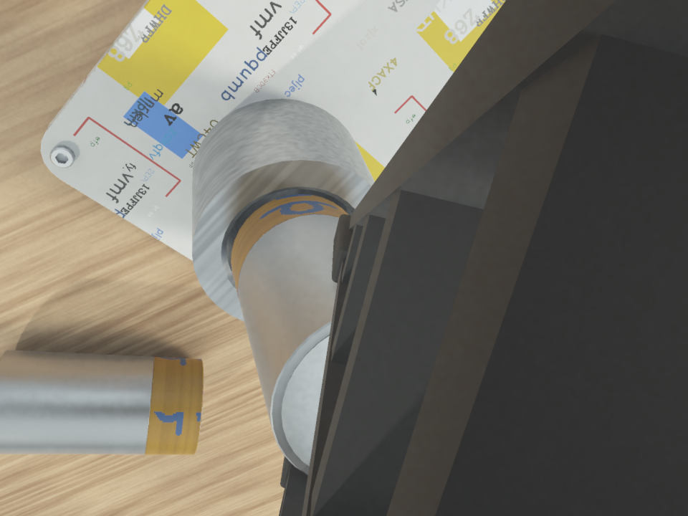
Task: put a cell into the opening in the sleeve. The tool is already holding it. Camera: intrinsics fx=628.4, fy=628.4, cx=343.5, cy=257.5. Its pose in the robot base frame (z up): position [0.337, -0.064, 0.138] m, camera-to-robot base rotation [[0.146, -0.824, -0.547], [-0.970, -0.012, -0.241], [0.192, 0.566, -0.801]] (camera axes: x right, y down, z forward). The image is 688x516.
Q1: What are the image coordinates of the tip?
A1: (297, 258)

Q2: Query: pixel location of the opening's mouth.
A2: (296, 251)

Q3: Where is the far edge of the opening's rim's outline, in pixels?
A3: (307, 302)

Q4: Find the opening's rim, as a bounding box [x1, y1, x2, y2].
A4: [226, 191, 362, 305]

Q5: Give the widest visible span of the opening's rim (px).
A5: 136

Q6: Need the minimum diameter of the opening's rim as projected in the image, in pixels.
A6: 111

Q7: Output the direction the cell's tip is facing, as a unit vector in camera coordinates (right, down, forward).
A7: [-0.26, -0.36, 0.90]

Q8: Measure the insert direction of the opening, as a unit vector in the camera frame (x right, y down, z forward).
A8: [-0.19, -0.57, 0.80]

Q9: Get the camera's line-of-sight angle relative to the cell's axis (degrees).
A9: 24

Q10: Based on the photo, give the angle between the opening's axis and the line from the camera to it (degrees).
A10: 35

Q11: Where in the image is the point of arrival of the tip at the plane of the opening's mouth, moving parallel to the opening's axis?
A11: (295, 249)

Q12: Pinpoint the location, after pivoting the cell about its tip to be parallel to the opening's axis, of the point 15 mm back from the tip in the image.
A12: (309, 306)

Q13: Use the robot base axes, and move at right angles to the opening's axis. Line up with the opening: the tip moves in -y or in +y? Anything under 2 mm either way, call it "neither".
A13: neither

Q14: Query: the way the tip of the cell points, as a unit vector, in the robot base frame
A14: [-0.23, 0.04, -0.97]

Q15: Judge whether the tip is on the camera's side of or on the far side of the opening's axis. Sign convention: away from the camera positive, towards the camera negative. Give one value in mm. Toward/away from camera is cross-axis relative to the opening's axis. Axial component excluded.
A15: -0.6

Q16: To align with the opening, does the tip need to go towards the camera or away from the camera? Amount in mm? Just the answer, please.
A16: 0.6 mm away

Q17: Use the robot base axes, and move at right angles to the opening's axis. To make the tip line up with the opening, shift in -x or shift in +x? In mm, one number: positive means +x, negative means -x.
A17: -0.6

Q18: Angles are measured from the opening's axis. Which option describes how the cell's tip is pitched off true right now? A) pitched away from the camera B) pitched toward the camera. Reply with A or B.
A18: A

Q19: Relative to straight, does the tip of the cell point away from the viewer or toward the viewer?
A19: away

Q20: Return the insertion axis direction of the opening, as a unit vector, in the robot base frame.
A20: [0.00, 0.00, -1.00]
